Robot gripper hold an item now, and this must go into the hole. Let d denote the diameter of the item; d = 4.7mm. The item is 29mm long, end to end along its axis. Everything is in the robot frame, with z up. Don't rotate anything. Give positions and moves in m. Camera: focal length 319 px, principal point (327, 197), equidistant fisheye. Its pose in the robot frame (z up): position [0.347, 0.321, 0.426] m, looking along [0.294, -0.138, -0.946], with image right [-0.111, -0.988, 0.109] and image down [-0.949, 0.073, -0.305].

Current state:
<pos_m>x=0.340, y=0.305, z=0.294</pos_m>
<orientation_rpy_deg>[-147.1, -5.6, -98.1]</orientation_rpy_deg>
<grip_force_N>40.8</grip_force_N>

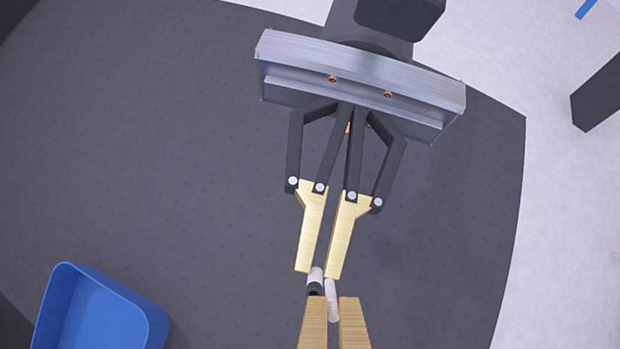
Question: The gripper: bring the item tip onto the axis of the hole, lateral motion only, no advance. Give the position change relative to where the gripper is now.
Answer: x=-0.006, y=0.008, z=-0.005
